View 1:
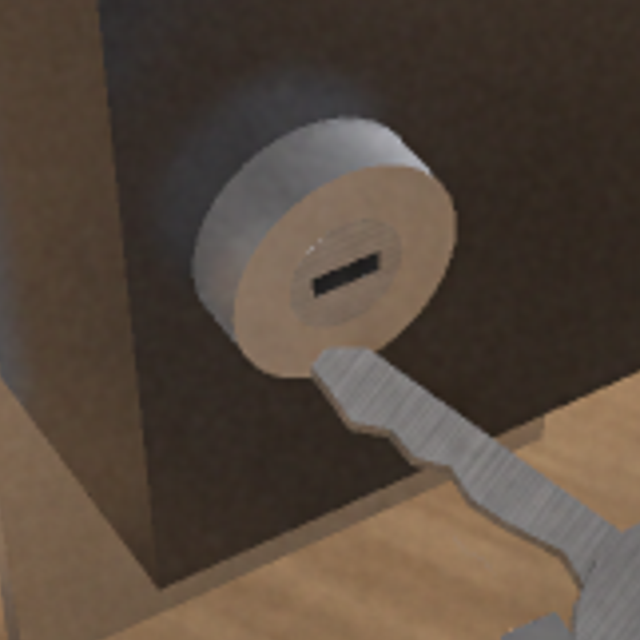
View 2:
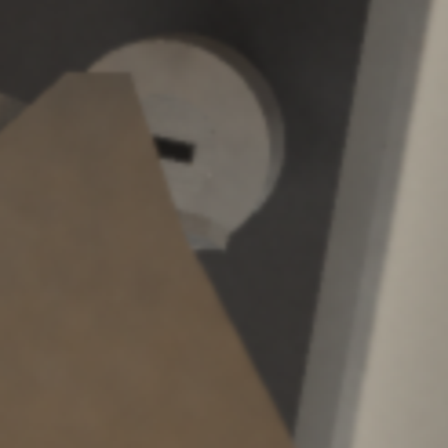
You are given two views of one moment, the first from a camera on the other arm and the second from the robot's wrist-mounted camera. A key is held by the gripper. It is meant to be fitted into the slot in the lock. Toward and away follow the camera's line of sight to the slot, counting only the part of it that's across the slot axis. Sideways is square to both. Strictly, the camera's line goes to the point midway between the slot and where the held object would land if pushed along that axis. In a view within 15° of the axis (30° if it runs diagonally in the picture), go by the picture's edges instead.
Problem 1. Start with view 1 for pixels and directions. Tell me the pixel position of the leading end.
(317, 361)

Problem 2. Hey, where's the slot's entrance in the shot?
(346, 274)

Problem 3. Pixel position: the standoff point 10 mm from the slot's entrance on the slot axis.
(397, 333)

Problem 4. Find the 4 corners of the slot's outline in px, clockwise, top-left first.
(312, 278), (379, 250), (379, 269), (313, 298)

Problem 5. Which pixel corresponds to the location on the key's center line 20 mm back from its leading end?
(485, 483)

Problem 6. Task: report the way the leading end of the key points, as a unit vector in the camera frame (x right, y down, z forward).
[-0.81, -0.59, 0.03]

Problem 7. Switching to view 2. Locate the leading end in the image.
(218, 240)

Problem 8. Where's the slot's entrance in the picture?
(163, 148)

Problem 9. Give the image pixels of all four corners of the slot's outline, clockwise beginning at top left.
(133, 130), (196, 143), (192, 165), (130, 152)

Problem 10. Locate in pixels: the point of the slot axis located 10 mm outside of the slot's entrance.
(138, 162)

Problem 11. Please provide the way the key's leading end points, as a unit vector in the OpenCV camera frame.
[0.51, 0.30, 0.81]

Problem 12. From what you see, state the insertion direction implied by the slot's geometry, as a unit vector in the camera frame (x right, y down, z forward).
[0.17, -0.14, 0.97]

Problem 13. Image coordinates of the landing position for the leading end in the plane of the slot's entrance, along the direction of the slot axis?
(248, 213)

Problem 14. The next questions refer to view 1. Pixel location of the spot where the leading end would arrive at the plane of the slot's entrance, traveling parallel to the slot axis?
(243, 274)

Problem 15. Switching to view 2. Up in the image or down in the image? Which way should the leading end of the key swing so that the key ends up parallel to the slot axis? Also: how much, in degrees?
24 deg up

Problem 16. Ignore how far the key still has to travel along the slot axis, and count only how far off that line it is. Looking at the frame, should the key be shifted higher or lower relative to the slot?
Higher

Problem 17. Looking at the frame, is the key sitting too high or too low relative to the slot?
Too low

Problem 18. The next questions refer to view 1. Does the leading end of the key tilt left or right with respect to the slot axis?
left

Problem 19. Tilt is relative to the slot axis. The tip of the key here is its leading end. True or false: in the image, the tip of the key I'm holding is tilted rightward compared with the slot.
False
